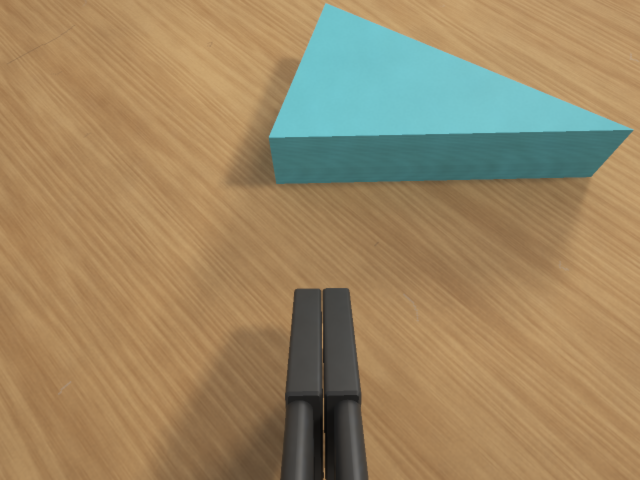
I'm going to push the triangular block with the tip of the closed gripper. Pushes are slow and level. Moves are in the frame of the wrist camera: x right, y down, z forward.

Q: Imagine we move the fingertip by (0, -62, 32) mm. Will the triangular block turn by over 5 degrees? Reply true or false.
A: true
